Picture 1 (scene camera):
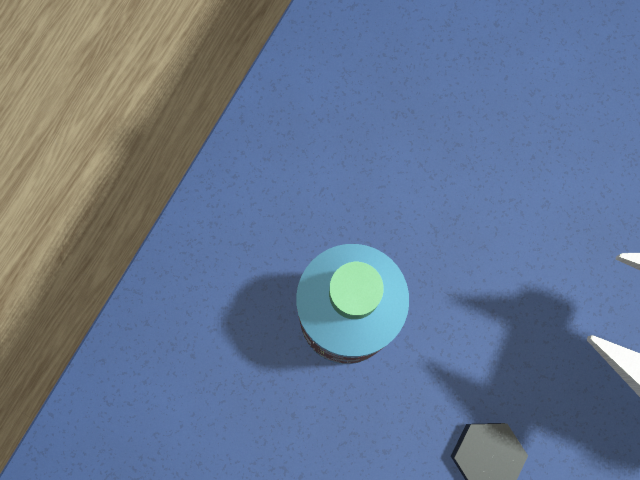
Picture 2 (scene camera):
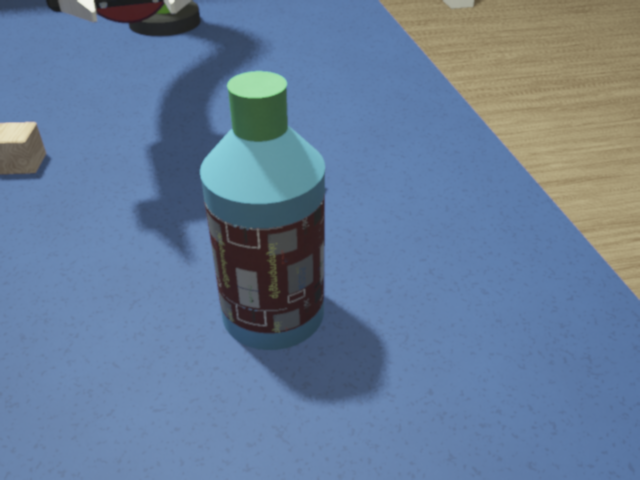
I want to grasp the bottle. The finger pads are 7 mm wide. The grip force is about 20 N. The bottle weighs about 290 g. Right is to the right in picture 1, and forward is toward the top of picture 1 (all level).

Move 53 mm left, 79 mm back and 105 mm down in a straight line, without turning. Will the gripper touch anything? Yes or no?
No
